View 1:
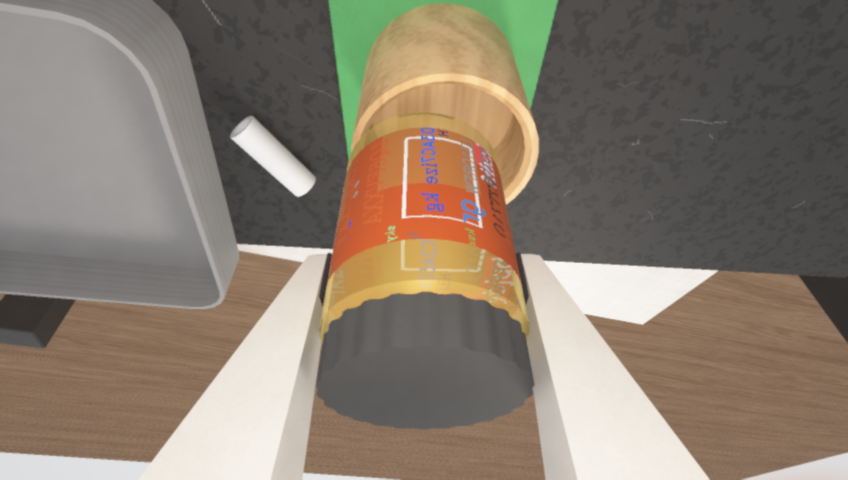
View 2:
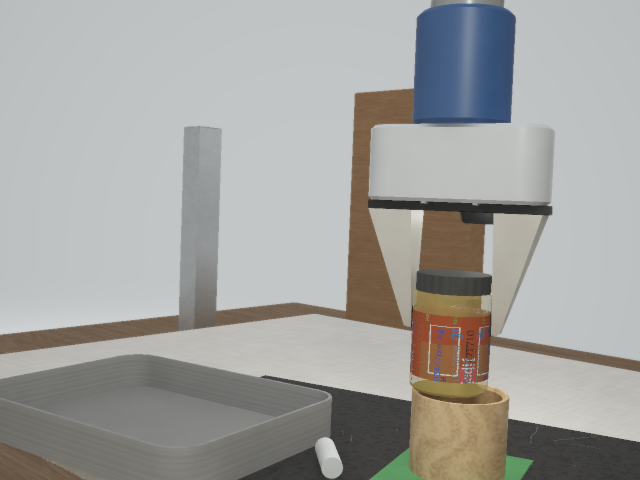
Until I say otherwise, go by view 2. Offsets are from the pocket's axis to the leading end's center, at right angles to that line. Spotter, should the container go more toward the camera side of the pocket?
No

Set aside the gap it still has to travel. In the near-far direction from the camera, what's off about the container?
It's too near the camera.

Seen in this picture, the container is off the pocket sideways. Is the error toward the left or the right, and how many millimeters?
Toward the left, 8.2 mm

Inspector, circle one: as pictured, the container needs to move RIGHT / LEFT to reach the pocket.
Right
